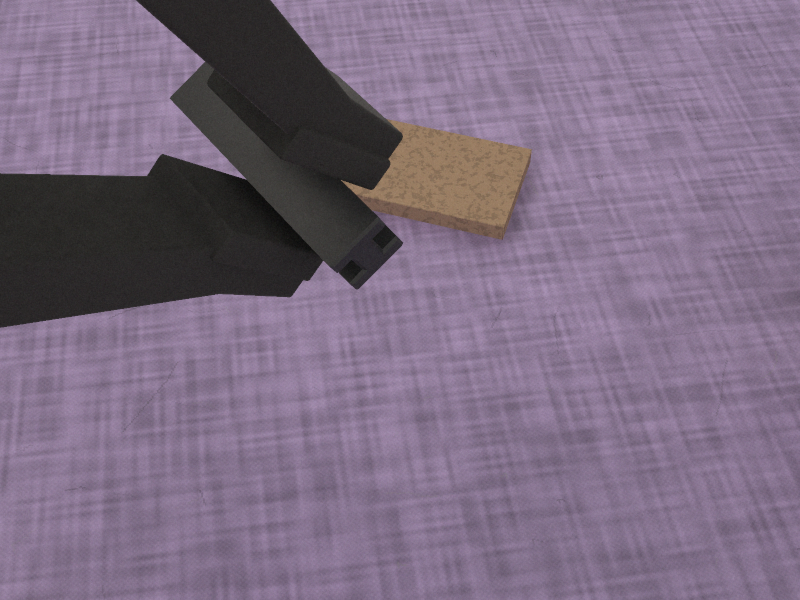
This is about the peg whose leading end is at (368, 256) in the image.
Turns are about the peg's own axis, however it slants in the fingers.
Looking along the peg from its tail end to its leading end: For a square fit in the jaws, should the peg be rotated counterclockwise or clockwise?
clockwise
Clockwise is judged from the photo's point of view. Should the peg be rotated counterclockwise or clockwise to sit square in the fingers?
counterclockwise
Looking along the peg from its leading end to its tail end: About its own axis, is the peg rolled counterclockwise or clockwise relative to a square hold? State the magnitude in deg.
clockwise, 17°
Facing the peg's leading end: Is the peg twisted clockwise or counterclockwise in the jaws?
clockwise
